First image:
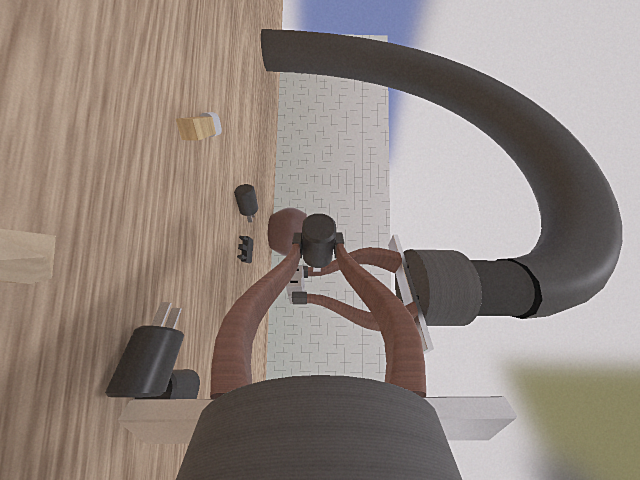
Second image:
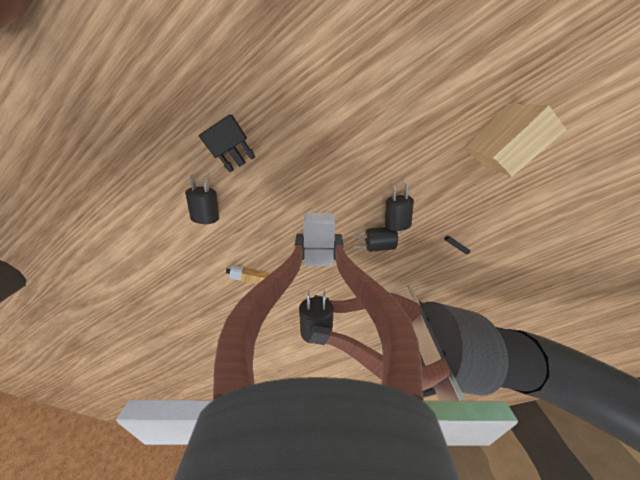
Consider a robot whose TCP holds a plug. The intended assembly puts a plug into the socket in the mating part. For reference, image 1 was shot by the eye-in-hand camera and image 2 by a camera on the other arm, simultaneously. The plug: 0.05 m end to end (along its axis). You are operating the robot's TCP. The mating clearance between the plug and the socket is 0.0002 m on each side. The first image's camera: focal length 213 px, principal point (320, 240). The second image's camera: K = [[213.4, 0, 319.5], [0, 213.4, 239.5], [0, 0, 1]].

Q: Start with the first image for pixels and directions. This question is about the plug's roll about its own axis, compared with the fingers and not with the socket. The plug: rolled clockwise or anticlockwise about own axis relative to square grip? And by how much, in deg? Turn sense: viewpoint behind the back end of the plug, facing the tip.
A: 0°

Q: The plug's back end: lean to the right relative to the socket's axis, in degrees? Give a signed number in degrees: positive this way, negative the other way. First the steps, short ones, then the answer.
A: Tip at (316, 264)
50 mm back along its center line: (319, 226)
If it were straight, that would be at (316, 226)
The difference has a component of 3.1 px to the right
At about 1.4 px/mm, that's 3.1 / 1.4 = 2.2 mm
Its back end leans asin(2.2 / 50) = 3° that way, so its tip points to the left
Answer: 3
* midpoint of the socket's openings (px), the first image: (294, 275)
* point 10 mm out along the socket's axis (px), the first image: (293, 270)
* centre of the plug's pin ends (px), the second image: (316, 292)
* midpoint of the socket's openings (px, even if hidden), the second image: (318, 260)
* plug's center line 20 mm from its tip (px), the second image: (316, 309)
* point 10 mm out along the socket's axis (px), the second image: (318, 269)
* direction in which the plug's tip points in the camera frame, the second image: [0.01, -0.85, -0.53]
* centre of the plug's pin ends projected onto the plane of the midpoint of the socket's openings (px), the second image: (316, 278)
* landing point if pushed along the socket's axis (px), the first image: (316, 273)

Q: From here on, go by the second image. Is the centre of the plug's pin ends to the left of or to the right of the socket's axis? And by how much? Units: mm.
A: left, 2.1 mm

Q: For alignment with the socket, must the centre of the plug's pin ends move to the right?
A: yes
